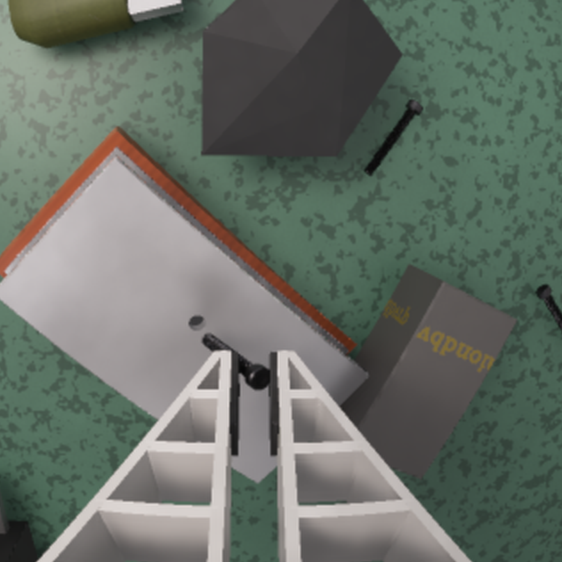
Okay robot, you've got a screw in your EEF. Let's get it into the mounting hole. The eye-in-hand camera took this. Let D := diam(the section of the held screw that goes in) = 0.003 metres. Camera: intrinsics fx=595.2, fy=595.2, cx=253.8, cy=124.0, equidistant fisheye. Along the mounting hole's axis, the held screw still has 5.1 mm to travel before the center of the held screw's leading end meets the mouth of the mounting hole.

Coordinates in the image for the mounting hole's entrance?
(197, 323)

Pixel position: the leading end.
(207, 339)

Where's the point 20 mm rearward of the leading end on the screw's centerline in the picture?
(252, 373)

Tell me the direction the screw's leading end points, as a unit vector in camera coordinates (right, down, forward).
[-0.48, 0.00, 0.88]

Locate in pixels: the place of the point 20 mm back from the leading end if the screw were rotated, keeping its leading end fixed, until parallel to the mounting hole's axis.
(224, 385)

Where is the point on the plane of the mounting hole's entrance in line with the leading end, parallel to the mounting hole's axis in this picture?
(204, 329)

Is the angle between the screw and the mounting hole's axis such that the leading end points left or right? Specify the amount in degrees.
left, 16°

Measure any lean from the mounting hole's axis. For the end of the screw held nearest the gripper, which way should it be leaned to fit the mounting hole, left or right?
left

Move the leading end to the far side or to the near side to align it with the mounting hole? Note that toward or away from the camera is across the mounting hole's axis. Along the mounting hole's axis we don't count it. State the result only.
near side

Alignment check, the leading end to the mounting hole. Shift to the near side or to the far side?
near side

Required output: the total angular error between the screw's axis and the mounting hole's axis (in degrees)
16°
